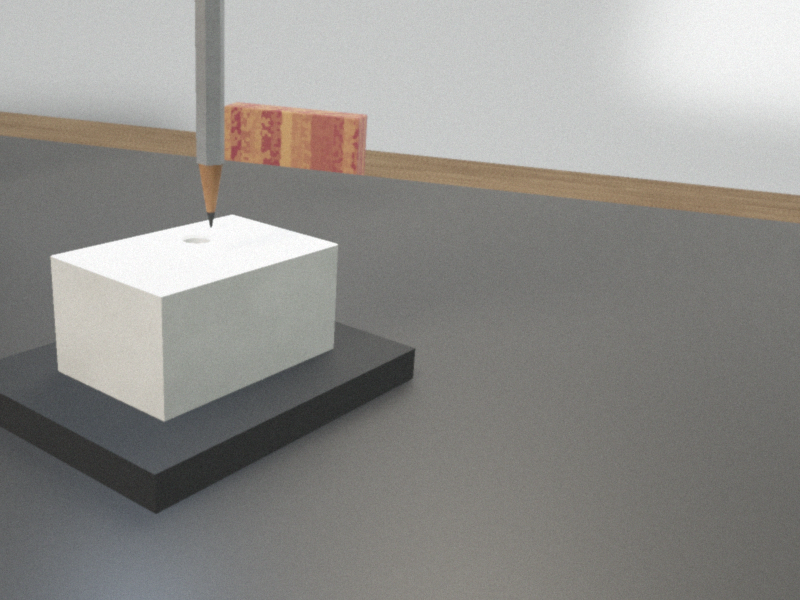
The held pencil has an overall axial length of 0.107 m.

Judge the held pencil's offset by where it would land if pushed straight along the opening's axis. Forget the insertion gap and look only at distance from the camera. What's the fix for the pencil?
Move it away from the camera.

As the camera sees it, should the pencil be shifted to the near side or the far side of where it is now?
the far side

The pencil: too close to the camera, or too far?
Too close

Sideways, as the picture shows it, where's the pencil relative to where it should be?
Too far right

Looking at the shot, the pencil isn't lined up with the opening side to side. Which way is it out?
Right
